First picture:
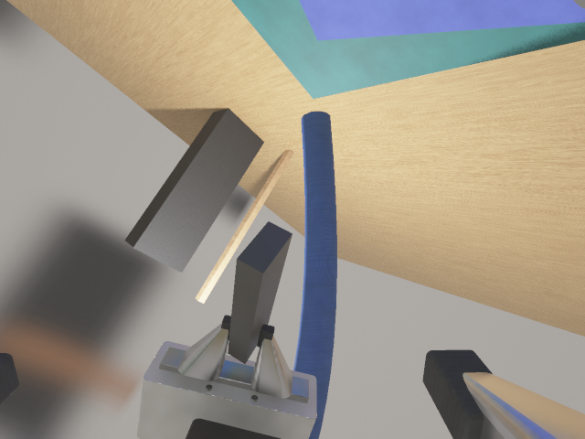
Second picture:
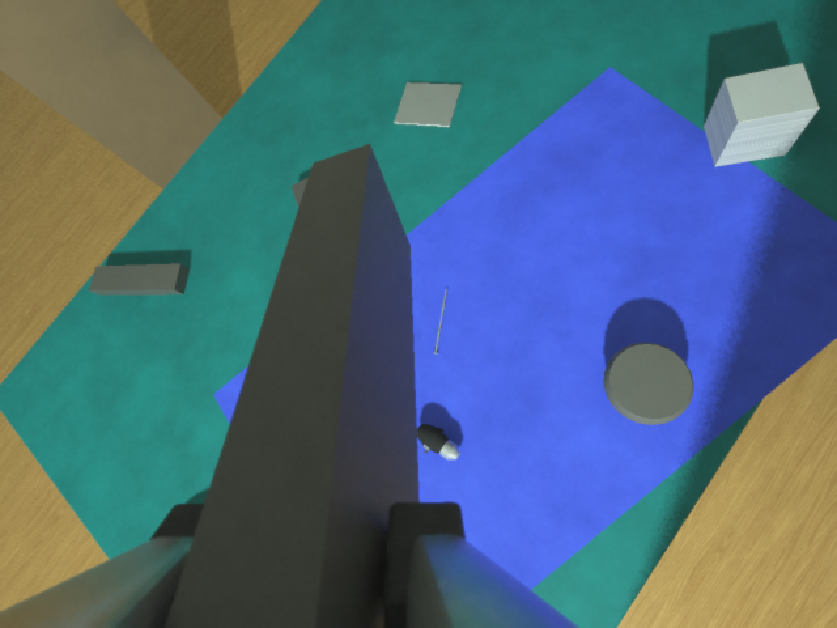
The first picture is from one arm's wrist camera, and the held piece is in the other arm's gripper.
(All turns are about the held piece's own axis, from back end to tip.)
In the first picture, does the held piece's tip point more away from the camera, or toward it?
toward
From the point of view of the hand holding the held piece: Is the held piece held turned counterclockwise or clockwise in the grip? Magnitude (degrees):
counterclockwise, 19°
